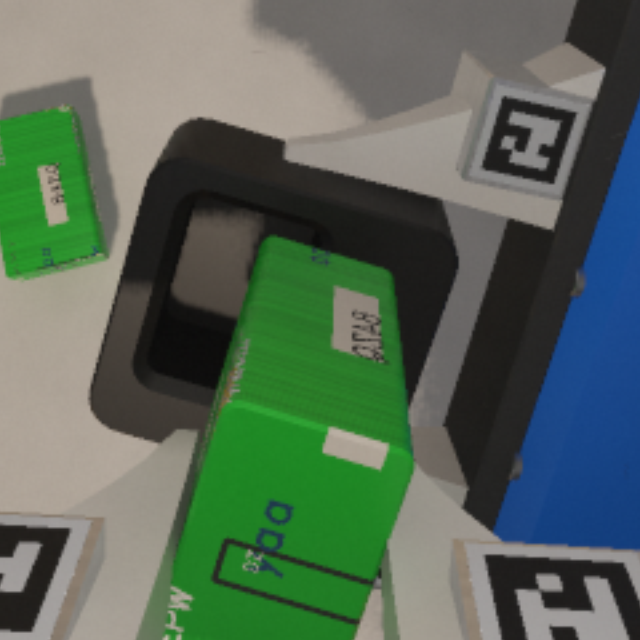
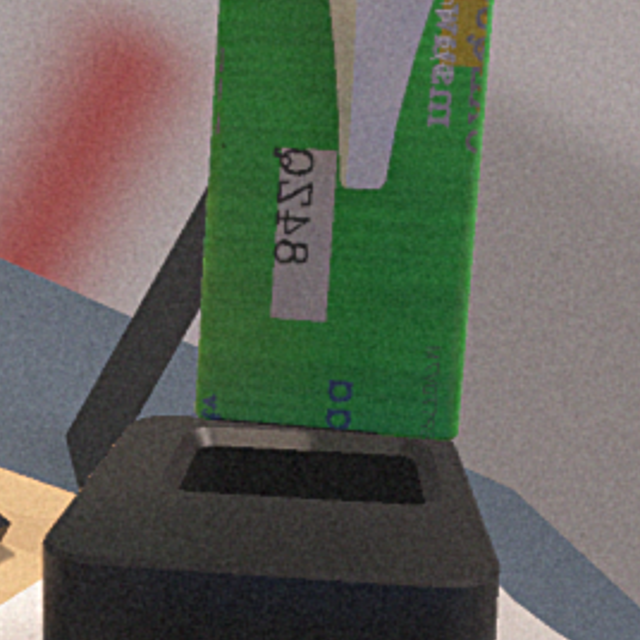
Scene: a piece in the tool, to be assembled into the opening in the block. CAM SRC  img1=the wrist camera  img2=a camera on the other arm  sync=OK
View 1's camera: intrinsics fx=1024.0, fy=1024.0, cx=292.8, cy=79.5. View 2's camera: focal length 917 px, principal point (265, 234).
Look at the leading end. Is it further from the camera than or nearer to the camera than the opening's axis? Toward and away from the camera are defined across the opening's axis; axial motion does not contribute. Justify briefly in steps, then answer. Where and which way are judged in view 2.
View 2: leading end at (326, 407), opening at (303, 461)
View 1: leading end at (301, 343), opening at (231, 308)
Let g be the gap along the axis, d the offset away from view 2's camera, and s the offset to the right in view 2
s ≈ 2.6 mm
In view 2 it looks 6.2 mm out along the axis: 0.94 g + 0.34 d = 6.2
In view 1 it looks 10.7 mm across the axis (right is positive): -1.0 d + 0.05 s = 10.7
Solving: g = 10.4 mm, d = -10.6 mm
So: nearer
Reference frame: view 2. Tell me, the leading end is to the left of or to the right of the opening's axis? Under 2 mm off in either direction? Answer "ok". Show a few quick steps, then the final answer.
Leading end at (326, 407), opening at (303, 461)
Gap along the axis ≈ 10.4 mm
Pushed straight in, it lands at (323, 493)
Its miss has a component of 20.9 px to the right
Scale that way ≈ 8.05 px/mm
Offset = 20.9 / 8.05 = 2.6 mm
So: right
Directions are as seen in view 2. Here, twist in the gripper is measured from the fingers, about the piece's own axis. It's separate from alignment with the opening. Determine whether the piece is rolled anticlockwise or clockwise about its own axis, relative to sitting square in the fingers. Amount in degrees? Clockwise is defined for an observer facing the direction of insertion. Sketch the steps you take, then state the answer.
Across its leading end, its midline runs from (208, 397) to (445, 418)
Square in the fingers, that would run from (208, 405) to (438, 410)
So it's rolled about 14° clockwise
So: clockwise, 14°
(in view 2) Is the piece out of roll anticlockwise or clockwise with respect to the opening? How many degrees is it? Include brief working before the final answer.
Across its leading end, its midline runs from (208, 397) to (445, 418)
Matched to the opening, that would run from (208, 398) to (445, 418)
So it's rolled about 0°
So: 0°
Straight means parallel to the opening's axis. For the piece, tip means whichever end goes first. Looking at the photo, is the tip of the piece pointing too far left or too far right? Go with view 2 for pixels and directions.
It's pointing too far left.
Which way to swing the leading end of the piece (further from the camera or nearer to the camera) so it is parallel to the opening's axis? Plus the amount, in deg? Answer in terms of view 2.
further, 1°
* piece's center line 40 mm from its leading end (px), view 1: (284, 512)
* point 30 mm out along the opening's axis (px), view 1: (207, 415)
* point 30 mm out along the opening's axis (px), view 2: (310, 232)
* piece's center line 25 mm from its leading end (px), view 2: (340, 195)
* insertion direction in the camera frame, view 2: [-0.03, 0.99, 0.10]
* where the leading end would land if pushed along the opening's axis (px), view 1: (303, 310)
